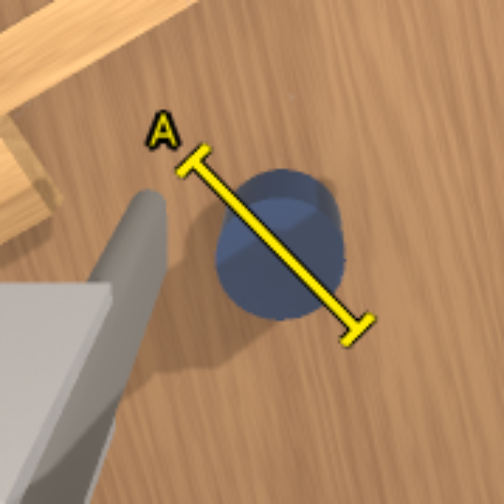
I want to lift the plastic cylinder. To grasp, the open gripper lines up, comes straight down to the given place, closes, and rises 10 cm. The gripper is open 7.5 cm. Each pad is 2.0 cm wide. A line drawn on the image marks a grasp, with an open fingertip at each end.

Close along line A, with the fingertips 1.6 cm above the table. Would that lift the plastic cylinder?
Yes
